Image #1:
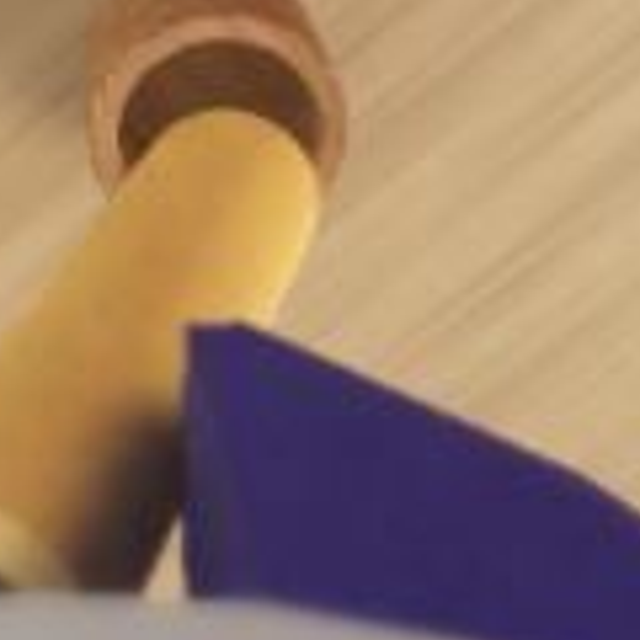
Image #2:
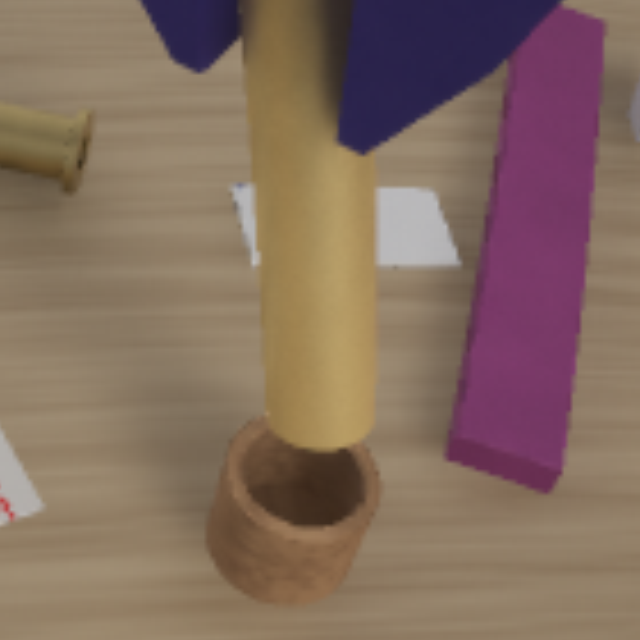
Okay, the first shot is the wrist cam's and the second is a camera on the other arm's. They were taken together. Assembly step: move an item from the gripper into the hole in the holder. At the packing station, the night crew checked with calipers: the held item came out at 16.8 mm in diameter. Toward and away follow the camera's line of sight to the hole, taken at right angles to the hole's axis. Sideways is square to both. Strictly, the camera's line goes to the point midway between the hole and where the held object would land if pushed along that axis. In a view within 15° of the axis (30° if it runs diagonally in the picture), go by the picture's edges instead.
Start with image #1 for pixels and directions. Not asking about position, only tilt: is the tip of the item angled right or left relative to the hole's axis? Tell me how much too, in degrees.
15° right
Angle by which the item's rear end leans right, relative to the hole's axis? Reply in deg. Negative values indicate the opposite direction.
-15
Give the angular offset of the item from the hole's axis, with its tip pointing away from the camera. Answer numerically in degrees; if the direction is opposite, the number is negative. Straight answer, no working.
10
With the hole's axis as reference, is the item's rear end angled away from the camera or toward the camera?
Toward
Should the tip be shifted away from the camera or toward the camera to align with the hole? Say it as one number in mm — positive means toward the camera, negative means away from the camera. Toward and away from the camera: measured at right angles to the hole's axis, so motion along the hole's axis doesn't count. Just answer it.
-0.1
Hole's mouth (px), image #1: [218, 137]
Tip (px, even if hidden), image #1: [232, 190]
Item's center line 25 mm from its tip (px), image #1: [174, 284]
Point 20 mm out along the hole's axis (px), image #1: [241, 221]
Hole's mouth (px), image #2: [304, 473]
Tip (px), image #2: [321, 424]
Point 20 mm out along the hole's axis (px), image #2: [330, 399]
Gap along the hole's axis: 13.2 mm
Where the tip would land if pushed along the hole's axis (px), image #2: [304, 472]
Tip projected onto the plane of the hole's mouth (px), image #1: [217, 136]
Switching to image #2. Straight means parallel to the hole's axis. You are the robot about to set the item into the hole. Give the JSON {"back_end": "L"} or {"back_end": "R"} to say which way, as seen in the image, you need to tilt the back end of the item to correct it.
{"back_end": "R"}
